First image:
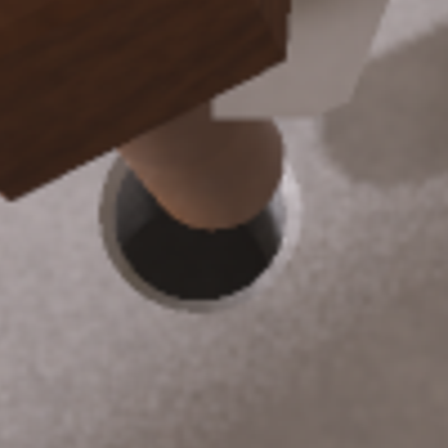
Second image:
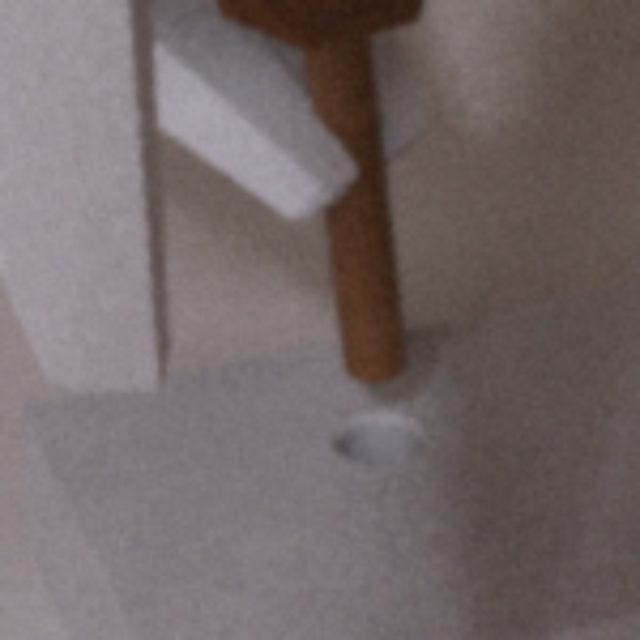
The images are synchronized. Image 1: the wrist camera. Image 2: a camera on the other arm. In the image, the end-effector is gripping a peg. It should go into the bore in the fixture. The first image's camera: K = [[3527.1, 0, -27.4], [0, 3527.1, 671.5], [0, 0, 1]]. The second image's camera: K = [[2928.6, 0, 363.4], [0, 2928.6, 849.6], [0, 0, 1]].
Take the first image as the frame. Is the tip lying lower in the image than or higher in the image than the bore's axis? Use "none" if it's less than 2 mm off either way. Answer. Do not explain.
none
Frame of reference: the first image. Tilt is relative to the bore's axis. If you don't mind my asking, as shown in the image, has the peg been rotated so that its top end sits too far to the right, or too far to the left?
Its top end sits 10° too far to the left.
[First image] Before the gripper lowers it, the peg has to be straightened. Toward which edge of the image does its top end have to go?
Right
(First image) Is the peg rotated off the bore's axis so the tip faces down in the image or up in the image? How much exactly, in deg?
1° up
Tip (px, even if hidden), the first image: [217, 163]
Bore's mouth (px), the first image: [200, 213]
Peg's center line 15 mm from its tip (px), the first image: [157, 76]
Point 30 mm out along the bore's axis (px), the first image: [221, 24]
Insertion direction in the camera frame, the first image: [0.04, 0.07, 1.00]
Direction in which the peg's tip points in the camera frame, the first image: [0.21, 0.06, 0.98]
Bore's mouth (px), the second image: [378, 438]
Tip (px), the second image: [376, 367]
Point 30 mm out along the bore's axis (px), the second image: [376, 117]
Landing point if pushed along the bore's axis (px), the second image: [376, 433]
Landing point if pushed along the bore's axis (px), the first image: [213, 198]
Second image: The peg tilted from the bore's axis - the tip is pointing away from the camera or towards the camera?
Away
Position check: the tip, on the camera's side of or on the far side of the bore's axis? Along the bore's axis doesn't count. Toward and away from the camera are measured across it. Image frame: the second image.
Far side
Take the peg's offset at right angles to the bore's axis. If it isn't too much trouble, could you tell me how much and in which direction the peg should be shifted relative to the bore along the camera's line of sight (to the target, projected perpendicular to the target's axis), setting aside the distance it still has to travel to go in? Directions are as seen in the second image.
0.8 mm toward the camera
